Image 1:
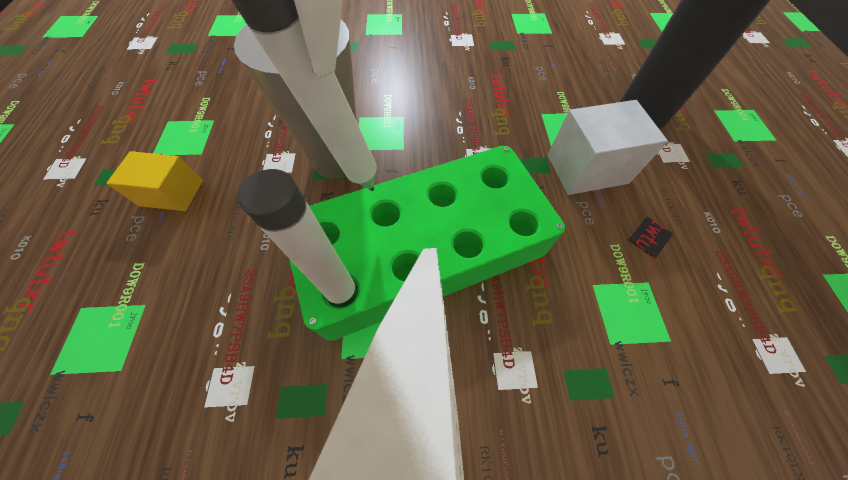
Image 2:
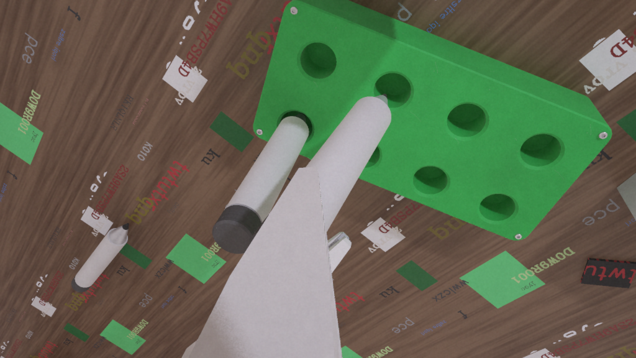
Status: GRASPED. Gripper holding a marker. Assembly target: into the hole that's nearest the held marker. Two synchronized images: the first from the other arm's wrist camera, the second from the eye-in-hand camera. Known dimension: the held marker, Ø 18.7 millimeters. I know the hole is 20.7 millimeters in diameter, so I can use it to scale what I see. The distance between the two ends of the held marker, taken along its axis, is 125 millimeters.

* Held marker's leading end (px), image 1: (372, 189)
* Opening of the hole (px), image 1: (385, 213)
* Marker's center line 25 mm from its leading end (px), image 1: (360, 168)
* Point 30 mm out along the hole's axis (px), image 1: (380, 187)
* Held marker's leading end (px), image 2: (385, 95)
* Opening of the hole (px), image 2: (391, 91)
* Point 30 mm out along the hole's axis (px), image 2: (387, 114)
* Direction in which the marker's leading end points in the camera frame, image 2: [0.38, -0.52, 0.76]
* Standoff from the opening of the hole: 22.2 mm
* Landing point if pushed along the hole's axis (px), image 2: (388, 79)
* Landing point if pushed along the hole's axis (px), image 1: (377, 208)
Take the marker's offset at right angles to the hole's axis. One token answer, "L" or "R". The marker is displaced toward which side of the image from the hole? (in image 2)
L
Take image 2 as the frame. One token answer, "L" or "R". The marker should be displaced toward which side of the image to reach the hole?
R
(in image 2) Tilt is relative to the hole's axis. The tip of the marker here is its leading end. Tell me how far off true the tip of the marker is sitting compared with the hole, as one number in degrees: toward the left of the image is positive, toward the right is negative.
-10°
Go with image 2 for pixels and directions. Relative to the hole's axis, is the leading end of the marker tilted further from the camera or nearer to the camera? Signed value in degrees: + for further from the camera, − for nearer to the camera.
-2
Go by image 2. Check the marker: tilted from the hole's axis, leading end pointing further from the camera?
No
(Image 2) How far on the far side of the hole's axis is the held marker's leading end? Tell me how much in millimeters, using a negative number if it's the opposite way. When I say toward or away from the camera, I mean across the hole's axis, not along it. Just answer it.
-6.5
